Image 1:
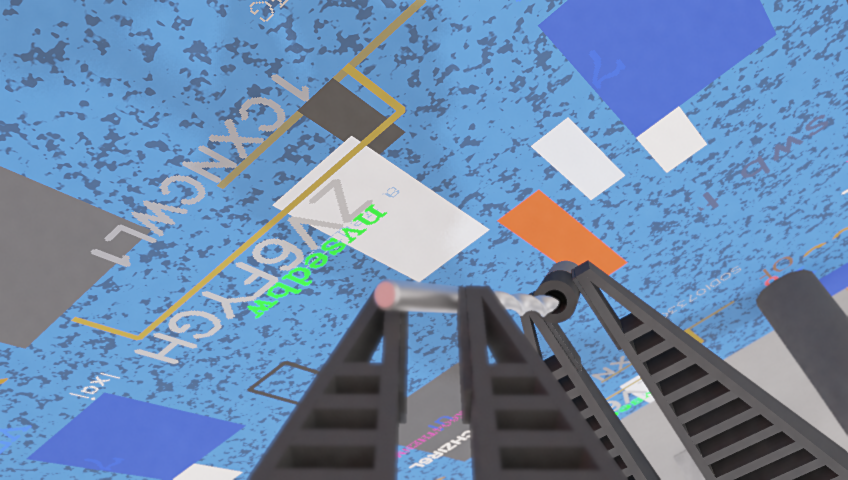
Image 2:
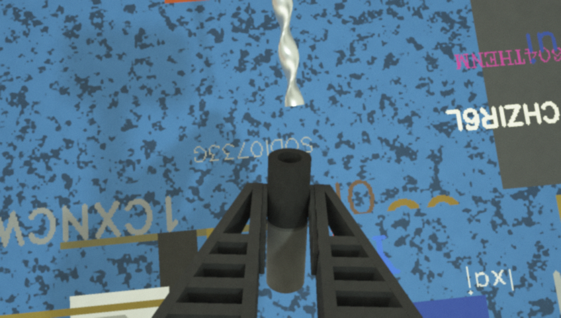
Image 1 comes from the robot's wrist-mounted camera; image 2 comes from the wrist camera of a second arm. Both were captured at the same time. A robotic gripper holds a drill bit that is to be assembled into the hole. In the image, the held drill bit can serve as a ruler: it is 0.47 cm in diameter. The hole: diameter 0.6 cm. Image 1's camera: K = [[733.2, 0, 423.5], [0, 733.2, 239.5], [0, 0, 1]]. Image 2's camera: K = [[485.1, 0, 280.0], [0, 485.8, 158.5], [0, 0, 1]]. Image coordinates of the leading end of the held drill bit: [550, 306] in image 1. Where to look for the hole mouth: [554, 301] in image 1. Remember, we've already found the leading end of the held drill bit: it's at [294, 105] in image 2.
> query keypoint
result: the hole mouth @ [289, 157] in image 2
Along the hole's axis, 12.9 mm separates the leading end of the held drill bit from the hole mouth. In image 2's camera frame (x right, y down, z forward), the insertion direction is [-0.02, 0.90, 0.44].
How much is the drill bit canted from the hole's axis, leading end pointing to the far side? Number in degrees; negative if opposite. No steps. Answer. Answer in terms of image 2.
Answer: -18.7
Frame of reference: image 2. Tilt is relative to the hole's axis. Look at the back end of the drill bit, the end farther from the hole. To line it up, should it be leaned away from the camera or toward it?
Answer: Toward it
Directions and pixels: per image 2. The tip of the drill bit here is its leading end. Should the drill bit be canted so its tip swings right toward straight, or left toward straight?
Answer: Left
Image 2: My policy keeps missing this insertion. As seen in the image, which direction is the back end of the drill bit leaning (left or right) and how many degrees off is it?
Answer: Left, 9.2 degrees
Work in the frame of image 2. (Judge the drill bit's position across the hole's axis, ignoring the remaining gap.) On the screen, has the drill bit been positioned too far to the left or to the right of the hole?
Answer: It has been positioned too far to the right.
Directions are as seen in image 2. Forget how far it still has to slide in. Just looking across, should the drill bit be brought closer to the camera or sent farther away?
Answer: closer
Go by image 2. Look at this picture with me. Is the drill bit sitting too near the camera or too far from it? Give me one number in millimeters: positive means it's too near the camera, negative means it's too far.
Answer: -1 mm
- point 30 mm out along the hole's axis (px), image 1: [541, 328]
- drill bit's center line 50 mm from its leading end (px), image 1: [435, 298]
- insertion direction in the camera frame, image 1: [0.26, -0.10, 0.96]
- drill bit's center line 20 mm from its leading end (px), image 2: [284, 17]
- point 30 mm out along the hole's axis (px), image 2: [294, 32]
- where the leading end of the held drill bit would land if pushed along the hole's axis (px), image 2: [292, 155]
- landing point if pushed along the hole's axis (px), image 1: [555, 296]
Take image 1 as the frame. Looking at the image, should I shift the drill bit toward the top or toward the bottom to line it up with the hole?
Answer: Shift it toward the bottom of the image.
